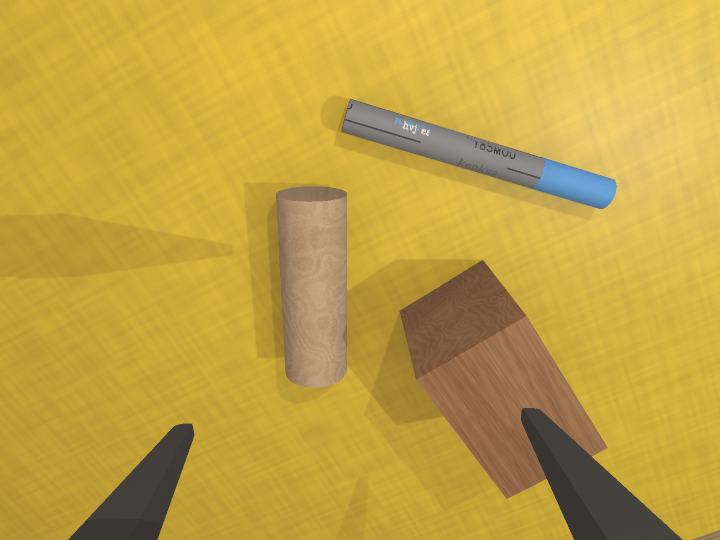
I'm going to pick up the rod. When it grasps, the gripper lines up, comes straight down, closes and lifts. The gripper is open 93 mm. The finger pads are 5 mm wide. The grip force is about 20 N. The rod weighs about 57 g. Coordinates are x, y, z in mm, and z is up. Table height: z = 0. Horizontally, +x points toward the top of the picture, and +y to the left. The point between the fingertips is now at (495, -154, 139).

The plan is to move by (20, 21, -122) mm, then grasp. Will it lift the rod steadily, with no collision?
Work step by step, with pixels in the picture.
Open fingertips: (218, 233) and (403, 226)
Their height above the table: 17 mm
Way in: clear.
The fingers overlap it by 18 mm from their tips.
Width at the pads: 34 mm
Once gripped, the pads press on it head-on.
Weight: about 57 g
Center of mass: (314, 287), 32 mm horizontally from the middle of where it's gripped
The pads can hold that.
Answer: Yes.

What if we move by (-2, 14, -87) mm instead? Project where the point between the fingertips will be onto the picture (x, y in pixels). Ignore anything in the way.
(322, 299)

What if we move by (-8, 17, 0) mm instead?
(299, 445)

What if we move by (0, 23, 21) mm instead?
(263, 479)

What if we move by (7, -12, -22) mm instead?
(393, 358)
